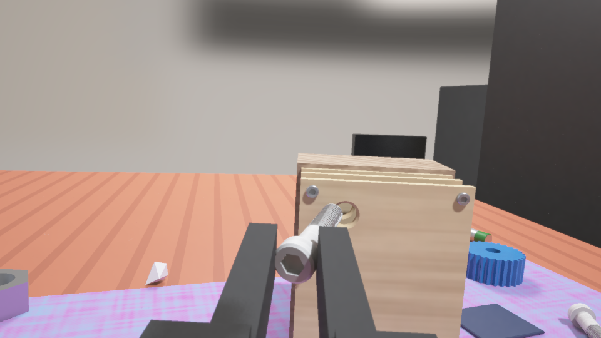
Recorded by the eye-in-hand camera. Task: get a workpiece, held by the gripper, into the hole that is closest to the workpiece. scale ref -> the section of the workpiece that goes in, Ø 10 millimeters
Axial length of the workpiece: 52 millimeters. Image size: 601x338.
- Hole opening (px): (345, 215)
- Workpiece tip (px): (332, 213)
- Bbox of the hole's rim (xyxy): [333, 203, 356, 226]
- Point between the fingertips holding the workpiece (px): (297, 248)
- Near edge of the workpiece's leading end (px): (329, 203)
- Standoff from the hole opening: 3 mm
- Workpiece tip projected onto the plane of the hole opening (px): (332, 211)
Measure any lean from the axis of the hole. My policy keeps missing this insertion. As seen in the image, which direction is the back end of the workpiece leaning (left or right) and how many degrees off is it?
Left, 20 degrees
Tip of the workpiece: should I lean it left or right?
Left.
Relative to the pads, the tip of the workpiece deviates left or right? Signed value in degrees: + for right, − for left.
+19
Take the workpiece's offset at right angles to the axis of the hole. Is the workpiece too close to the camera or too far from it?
Too close
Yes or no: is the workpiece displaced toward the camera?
Yes
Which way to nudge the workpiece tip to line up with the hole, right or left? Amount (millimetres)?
5 mm right
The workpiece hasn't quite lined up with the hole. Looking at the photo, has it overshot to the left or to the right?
It has overshot to the left.
